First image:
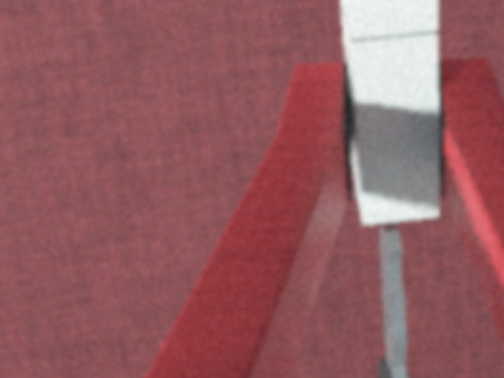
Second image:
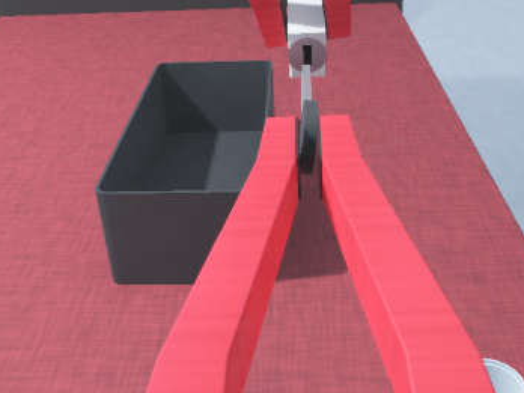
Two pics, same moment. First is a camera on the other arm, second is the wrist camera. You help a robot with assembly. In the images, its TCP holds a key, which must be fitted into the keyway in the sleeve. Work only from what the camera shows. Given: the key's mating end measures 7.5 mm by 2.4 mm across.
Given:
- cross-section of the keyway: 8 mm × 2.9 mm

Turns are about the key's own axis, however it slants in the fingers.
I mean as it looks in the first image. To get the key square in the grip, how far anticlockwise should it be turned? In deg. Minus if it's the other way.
-7
